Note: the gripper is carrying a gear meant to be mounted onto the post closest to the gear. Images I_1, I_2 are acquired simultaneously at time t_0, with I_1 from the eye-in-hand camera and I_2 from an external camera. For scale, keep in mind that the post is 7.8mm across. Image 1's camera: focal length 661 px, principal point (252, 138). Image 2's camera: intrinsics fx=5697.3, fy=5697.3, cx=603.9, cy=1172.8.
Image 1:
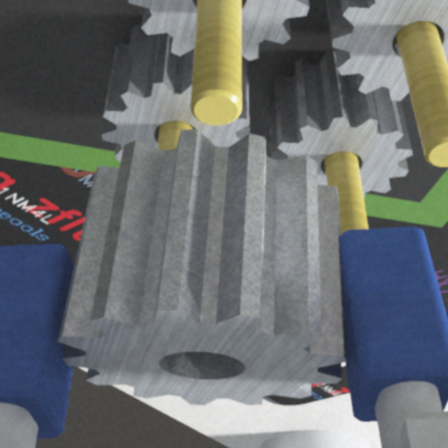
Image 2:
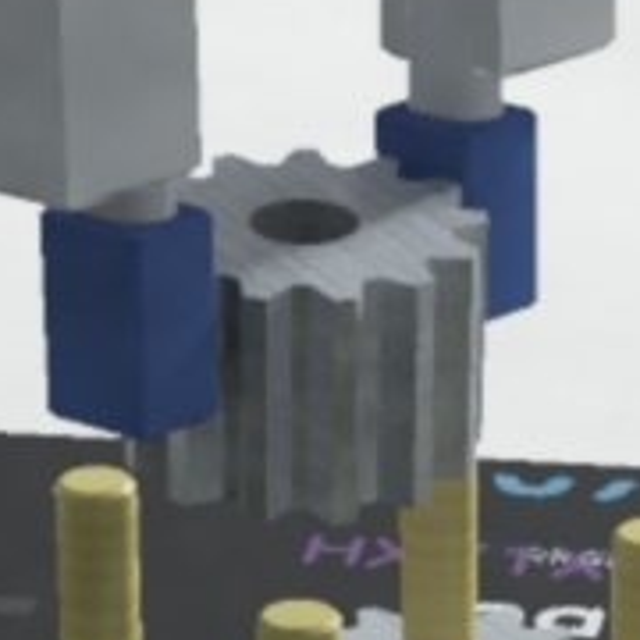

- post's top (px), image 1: (216, 110)
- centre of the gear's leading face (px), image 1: (215, 203)
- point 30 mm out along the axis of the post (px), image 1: (210, 290)
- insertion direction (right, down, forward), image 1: [-0.01, -0.75, 0.66]
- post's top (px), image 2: (298, 614)
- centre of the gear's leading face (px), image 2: (301, 443)
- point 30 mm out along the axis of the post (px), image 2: (294, 305)
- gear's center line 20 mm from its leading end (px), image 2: (303, 240)
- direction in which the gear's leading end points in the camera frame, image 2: [-0.04, 0.83, 0.55]
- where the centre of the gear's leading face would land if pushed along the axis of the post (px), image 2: (304, 614)
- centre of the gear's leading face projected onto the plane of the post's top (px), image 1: (218, 112)
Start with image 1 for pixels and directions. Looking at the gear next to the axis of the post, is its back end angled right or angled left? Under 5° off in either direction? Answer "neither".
neither
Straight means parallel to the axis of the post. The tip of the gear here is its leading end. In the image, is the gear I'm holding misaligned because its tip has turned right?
Yes
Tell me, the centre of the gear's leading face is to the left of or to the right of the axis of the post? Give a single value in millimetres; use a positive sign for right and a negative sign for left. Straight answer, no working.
0.3
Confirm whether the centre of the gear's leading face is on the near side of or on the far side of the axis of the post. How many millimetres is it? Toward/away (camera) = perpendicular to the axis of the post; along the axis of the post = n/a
far side, 0.4 mm
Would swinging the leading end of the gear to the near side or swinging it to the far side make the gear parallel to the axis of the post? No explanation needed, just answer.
far side
